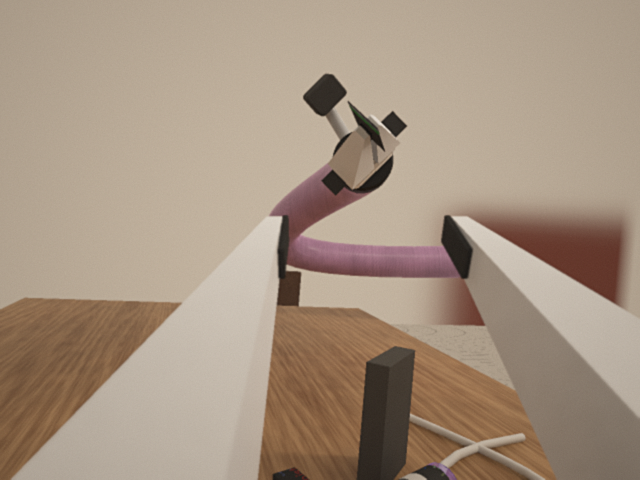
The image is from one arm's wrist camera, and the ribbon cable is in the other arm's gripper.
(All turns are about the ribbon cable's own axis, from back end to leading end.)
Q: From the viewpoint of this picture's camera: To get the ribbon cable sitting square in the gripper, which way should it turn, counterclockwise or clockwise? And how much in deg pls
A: 0°
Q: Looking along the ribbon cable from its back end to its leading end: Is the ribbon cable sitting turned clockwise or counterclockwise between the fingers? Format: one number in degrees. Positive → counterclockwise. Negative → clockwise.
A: 0
